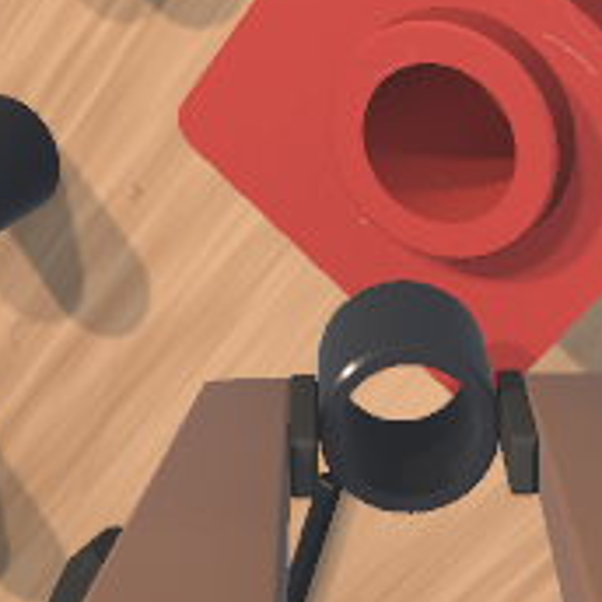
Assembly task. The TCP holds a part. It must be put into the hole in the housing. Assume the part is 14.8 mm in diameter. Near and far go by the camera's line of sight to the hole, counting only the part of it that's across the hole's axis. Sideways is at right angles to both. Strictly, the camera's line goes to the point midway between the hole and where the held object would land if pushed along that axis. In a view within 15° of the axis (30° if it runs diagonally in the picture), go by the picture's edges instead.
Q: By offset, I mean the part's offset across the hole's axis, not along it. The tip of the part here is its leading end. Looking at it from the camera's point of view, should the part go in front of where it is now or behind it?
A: front

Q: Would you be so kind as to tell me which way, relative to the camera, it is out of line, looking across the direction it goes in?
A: Away from the camera

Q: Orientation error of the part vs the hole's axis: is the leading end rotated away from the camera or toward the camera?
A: away

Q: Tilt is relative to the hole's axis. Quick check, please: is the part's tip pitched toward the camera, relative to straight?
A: No

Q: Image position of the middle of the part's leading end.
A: [401, 360]

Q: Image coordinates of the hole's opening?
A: [438, 144]

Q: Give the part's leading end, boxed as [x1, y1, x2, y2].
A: [318, 280, 485, 438]

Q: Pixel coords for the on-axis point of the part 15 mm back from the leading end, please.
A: [408, 421]

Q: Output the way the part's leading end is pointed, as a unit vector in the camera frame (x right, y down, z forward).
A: [0.04, -0.34, 0.94]

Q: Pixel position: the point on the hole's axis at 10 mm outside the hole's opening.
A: [387, 183]

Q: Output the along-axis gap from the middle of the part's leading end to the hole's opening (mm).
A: 9.7 mm

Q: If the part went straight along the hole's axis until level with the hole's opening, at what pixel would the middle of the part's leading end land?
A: [448, 317]
